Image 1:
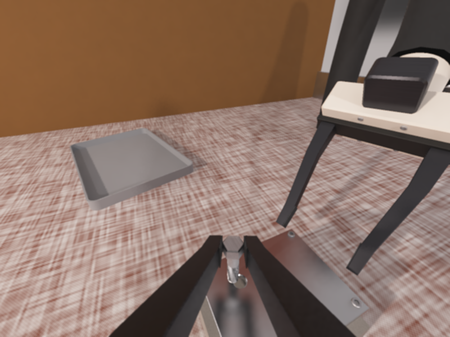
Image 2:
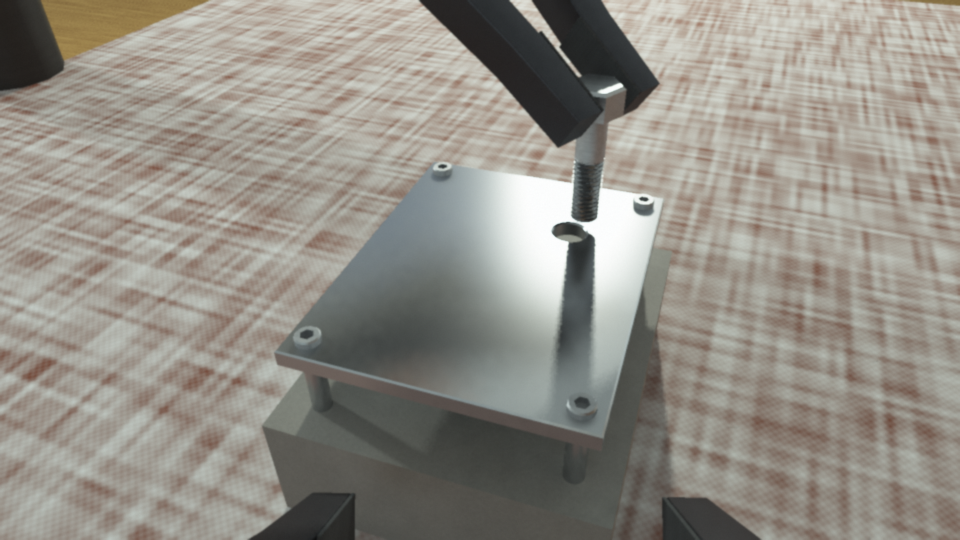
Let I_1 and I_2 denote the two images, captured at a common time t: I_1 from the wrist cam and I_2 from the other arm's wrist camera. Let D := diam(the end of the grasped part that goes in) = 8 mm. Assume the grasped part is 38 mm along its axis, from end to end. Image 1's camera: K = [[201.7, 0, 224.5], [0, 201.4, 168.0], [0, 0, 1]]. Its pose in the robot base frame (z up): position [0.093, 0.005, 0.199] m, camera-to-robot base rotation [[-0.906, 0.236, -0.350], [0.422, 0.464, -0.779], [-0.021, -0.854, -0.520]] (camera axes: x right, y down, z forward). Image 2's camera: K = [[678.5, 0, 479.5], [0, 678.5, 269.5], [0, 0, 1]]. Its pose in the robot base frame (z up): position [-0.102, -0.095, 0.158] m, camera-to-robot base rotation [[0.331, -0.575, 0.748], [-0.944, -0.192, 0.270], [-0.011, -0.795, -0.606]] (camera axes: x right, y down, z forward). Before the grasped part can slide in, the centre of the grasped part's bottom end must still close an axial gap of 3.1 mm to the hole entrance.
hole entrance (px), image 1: x=240, y=281
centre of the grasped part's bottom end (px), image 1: x=233, y=277
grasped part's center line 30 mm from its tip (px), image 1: x=233, y=251
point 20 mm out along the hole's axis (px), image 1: x=240, y=264
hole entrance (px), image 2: x=569, y=231
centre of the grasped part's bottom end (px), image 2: x=583, y=215
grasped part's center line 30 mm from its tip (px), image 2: x=593, y=113
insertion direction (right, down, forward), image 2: [0.01, 0.80, 0.61]
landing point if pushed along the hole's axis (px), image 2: x=583, y=225
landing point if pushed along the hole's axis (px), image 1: x=233, y=280
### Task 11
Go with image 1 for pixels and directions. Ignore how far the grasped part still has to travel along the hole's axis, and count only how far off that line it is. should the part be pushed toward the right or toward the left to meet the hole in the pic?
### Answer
toward the right
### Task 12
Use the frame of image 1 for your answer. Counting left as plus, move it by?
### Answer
-5 mm
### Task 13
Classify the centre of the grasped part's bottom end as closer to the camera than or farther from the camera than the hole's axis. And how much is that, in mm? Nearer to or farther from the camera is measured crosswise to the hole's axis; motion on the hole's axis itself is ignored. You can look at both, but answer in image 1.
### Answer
0 mm
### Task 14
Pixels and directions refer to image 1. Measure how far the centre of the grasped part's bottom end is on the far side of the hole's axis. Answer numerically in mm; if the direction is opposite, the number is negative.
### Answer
0
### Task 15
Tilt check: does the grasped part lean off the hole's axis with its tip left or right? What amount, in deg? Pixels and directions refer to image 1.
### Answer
0 degrees
